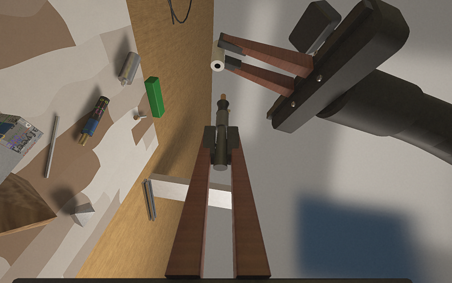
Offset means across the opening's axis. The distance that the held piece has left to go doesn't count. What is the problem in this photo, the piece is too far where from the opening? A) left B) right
B

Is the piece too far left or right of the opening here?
right

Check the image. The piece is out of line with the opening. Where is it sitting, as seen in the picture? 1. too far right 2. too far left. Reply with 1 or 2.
1

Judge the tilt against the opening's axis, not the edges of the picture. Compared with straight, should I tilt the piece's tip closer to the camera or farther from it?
Closer to the camera.

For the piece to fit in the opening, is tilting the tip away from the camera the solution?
No

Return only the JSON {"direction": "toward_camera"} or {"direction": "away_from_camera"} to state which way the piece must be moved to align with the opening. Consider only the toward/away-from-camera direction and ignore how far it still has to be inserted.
{"direction": "toward_camera"}

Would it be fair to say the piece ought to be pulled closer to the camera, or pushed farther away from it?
pulled

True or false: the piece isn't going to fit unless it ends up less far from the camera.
True
